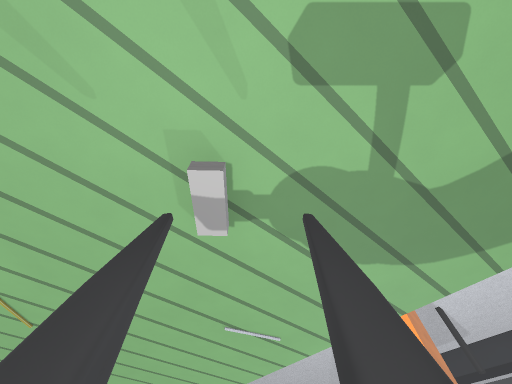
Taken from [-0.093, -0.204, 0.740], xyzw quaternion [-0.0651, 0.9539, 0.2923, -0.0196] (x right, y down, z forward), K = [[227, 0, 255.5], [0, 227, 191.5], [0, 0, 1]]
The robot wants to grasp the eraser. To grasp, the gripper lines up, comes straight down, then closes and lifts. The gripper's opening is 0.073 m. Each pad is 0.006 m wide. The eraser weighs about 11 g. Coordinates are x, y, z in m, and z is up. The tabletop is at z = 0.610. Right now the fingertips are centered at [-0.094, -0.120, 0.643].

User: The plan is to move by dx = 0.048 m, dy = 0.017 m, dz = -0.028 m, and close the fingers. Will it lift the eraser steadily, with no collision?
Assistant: No.

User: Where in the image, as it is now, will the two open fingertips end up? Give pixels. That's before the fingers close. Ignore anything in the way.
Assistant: [115, 201] and [221, 201]
